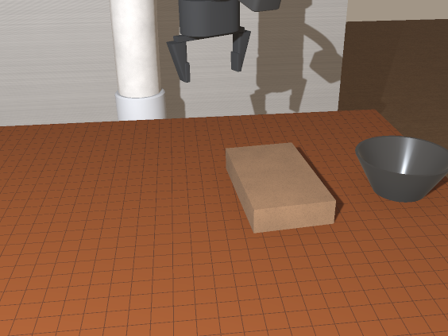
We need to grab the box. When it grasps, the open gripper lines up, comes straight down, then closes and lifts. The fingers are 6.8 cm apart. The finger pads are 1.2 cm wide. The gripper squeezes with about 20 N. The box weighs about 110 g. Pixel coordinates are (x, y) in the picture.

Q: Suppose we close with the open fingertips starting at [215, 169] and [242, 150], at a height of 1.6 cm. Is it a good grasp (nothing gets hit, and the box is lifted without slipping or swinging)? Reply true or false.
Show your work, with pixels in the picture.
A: Way in: clear.
The fingers overlap it by 1.3 cm from their tips.
They meet a corner or a slope.
That's too steep for friction to hold.
Answer: false
